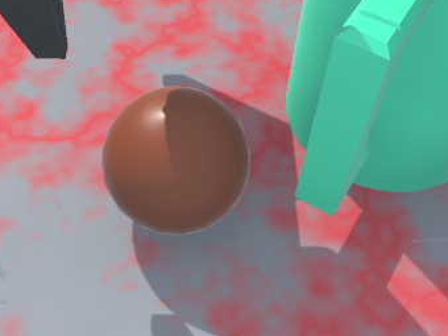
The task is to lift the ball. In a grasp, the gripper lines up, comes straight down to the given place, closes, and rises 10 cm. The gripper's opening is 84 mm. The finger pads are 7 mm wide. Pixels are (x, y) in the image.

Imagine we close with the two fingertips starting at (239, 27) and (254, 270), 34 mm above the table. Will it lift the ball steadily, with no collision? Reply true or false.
false
